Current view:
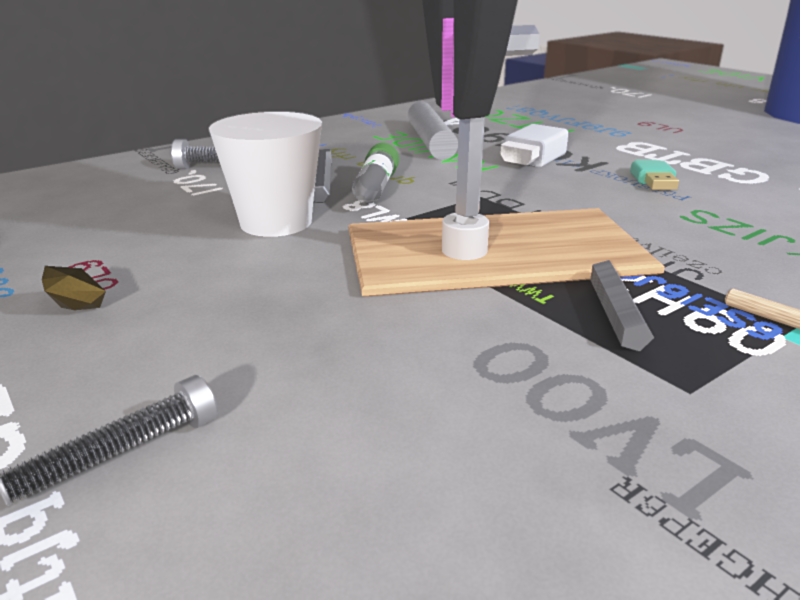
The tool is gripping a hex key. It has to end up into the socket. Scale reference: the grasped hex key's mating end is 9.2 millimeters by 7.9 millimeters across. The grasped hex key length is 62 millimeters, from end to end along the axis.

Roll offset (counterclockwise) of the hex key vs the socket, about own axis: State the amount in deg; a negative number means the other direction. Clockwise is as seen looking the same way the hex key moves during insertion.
9
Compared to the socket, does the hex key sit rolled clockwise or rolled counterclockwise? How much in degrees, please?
counterclockwise, 9 deg
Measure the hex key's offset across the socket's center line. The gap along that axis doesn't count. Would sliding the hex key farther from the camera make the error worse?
No
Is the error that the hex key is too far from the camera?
No
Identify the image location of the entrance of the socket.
[465, 220]
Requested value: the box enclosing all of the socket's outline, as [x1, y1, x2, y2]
[452, 215, 478, 224]
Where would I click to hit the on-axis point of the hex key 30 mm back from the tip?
[471, 129]
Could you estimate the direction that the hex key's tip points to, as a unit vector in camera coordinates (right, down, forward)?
[0.00, 0.88, 0.48]
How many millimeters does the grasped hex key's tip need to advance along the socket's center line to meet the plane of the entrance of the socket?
3.5 mm
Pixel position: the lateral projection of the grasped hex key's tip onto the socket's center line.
[466, 211]
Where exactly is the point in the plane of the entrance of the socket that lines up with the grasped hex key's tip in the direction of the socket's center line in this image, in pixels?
[466, 222]
